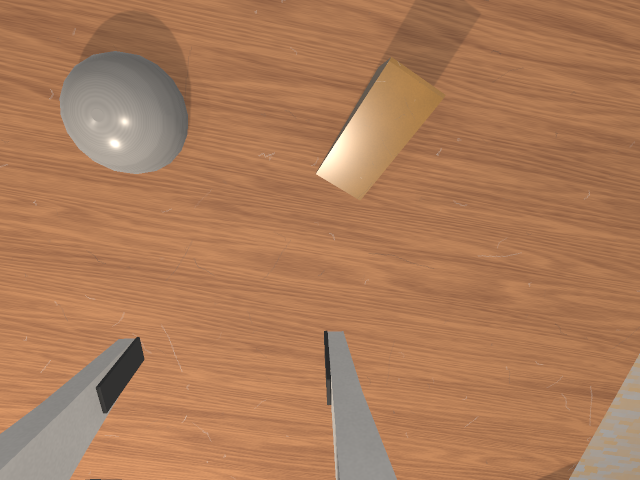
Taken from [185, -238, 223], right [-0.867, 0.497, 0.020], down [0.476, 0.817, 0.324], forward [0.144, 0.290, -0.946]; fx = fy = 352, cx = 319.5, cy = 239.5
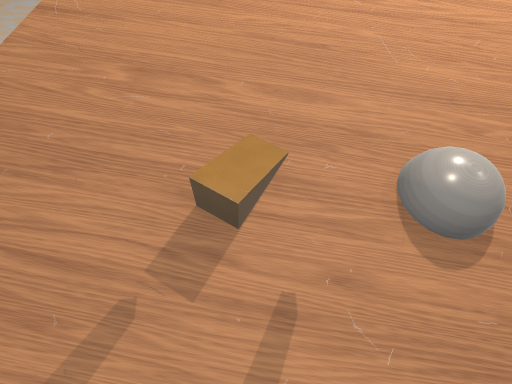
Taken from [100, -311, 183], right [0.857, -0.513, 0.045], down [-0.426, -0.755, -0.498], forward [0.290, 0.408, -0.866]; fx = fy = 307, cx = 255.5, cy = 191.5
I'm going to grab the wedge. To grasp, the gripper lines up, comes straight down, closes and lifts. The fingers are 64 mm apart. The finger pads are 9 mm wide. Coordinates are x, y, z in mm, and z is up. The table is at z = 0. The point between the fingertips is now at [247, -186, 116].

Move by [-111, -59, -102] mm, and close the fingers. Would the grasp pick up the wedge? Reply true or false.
false

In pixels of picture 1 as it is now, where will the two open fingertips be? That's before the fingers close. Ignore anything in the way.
[324, 59] and [444, 56]

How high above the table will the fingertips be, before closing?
14 mm
